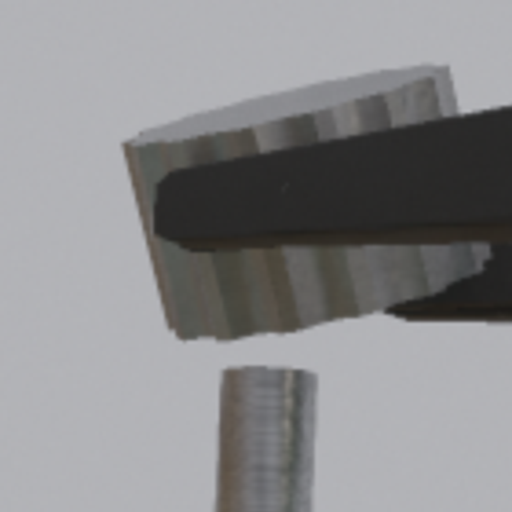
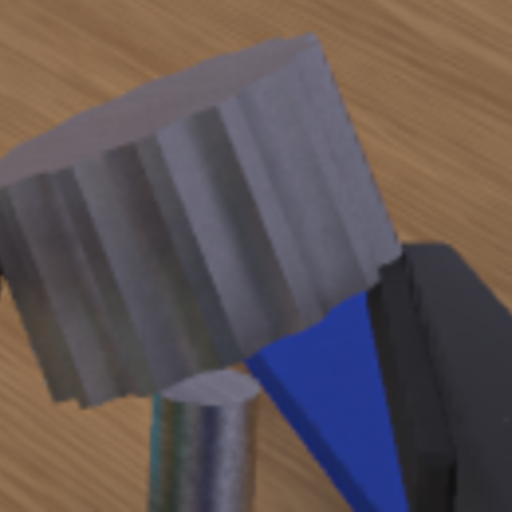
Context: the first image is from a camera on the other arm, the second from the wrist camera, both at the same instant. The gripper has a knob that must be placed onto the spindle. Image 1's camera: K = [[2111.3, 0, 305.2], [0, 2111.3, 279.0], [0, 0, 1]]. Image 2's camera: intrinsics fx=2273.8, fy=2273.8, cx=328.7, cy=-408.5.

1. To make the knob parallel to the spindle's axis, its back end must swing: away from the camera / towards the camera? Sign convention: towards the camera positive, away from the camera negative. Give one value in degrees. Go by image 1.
-20
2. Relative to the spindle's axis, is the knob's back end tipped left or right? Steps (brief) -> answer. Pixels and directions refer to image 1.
Leading end at (329, 292)
10 mm back along its center line: (300, 168)
If it were straight, that would be at (334, 167)
The difference has a component of 34.5 px left
At about 12.85 px/mm, that's 34.5 / 12.85 = 2.7 mm
Its back end leans asin(2.7 / 10) = 16° that way, so its leading end points right
So: Left
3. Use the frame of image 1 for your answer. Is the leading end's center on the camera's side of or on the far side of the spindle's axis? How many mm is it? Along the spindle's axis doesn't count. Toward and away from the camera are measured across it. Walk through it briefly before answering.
Image 1: leading end at (329, 292), spindle at (269, 373)
Image 2: leading end at (227, 316), spindle at (206, 385)
Let g be the gap along the axis, d the offset away from image 1's camera, and s the offset to the right in image 1
s ≈ 4.4 mm
In image 1 it looks 6.4 mm out along the axis: 0.99 g - 0.13 d = 6.4
In image 2 it looks 1.2 mm across the axis (right is positive): 0.86 d + 0.52 s = 1.2
Solving: g = 6.3 mm, d = -1.3 mm
So: Camera's side, 1.3 mm
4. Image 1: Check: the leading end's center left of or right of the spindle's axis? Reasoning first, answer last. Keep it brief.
Leading end at (329, 292), spindle at (269, 373)
Gap along the axis ≈ 6.3 mm
Pushed straight on, it lands at (326, 373)
Its miss has a component of 57.0 px right
Scale that way ≈ 12.89 px/mm
Offset = 57.0 / 12.89 = 4.4 mm
So: Right
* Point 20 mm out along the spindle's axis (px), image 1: (280, 123)
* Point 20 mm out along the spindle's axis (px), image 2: (221, 100)
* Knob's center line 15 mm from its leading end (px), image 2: (146, 109)
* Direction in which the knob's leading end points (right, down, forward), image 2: [0.37, 0.93, -0.05]
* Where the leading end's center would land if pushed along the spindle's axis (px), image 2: (223, 409)
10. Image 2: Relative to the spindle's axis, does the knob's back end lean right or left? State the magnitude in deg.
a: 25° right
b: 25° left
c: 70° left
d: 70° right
b
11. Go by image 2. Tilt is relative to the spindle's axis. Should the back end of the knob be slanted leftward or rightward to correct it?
It should be slanted rightward.
